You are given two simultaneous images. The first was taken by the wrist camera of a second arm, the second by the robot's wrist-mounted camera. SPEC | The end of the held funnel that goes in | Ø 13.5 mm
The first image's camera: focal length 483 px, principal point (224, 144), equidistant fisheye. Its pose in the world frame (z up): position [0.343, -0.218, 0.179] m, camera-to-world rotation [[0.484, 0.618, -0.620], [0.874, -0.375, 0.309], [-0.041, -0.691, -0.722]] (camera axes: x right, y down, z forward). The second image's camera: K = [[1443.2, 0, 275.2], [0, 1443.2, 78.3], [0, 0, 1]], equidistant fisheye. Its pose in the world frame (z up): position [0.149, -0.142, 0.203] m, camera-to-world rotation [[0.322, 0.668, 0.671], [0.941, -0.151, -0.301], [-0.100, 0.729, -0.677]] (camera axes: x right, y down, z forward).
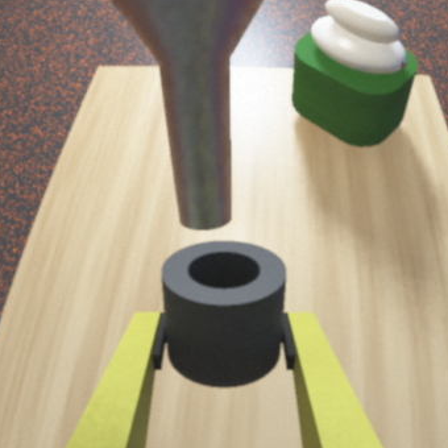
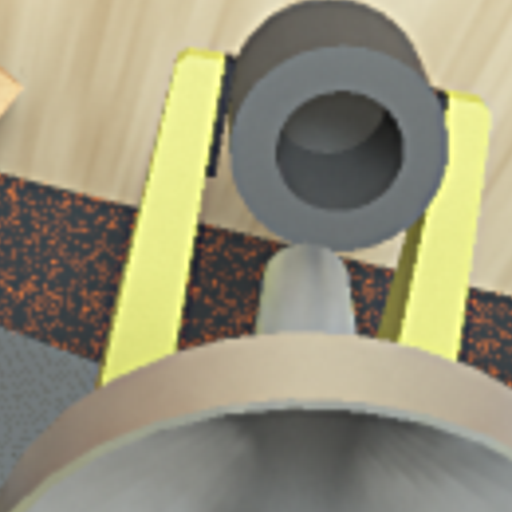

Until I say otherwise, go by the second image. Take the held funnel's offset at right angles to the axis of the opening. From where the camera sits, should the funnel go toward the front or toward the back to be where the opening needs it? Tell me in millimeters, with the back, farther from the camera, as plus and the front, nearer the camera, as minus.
-9.3 mm
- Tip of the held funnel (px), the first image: (205, 218)
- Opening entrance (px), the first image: (223, 269)
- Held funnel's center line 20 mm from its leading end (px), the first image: (198, 124)
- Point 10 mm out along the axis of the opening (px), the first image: (223, 232)
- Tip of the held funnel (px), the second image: (305, 281)
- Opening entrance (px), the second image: (340, 152)
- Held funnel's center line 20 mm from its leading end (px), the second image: (305, 358)
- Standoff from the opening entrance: 18.8 mm
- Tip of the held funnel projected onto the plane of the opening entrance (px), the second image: (298, 222)
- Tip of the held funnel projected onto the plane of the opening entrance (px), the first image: (207, 294)
